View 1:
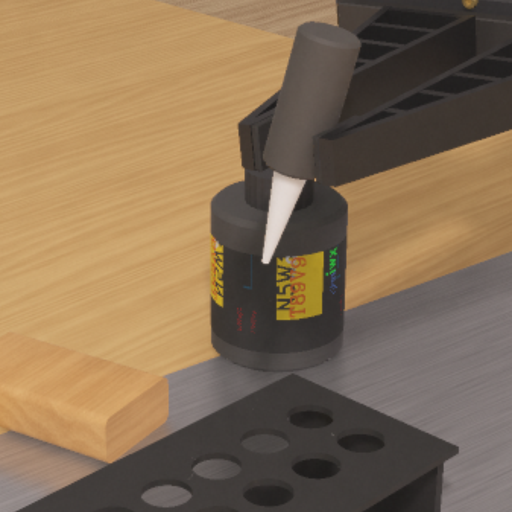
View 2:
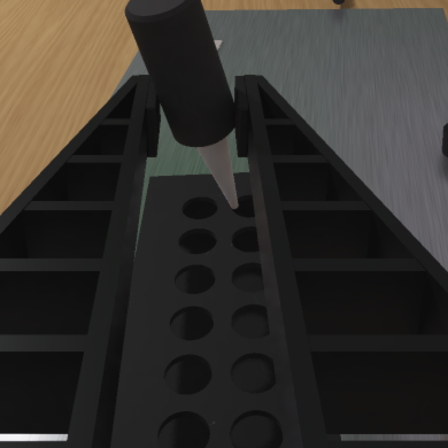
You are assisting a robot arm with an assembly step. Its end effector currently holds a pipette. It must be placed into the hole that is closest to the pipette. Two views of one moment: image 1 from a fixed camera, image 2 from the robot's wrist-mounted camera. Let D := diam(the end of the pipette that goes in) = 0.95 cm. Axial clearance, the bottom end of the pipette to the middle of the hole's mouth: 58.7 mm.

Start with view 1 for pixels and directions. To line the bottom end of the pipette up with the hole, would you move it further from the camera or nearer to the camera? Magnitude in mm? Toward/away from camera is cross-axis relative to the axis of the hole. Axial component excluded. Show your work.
View 1: tip at (265, 262), hole at (265, 440)
View 2: tip at (234, 206), hole at (254, 372)
Let g be the gap along the axis, d the offset away from view 1's camera, and s the offset to the right in view 1
s ≈ -0.5 mm
In view 1 it looks 48.7 mm out along the axis: 0.86 g + 0.51 d = 48.7
In view 2 it looks 40.7 mm out along the axis: 0.65 g - 0.57 d - 0.5 s = 40.7
Solving: g = 58.9 mm, d = -3.8 mm
=> Further, 3.8 mm
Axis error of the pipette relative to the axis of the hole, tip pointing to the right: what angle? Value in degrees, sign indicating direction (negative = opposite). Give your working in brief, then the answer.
Tip at (265, 262)
50 mm back along its center line: (313, 92)
If it were straight, that would be at (267, 85)
The difference has a component of 45.8 px to the right
At about 3.86 px/mm, that's 45.8 / 3.86 = 11.9 mm
Its top leans asin(11.9 / 50) = 14° that way, so its tip points to the left
=> -14
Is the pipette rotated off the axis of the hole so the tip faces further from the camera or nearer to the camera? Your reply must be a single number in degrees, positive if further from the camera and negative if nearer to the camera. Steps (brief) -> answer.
If it were straight, the pipette would be seen about 66° from end-on
It's seen about 66° from end-on
Its top leans 66 - 66 = 0°
=> 0
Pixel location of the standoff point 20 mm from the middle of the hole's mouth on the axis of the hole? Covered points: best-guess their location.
(265, 380)
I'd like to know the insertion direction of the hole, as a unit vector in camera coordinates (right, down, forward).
[0.00, 0.89, 0.46]
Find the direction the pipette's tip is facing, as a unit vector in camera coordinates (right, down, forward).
[-0.24, 0.85, 0.47]
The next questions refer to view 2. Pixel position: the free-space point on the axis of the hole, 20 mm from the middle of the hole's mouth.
(251, 322)
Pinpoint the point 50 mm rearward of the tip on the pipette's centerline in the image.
(180, 56)
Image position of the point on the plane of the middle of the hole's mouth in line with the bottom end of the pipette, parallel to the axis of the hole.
(247, 363)
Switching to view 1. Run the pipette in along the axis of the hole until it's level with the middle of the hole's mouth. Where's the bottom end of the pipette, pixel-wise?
(263, 447)
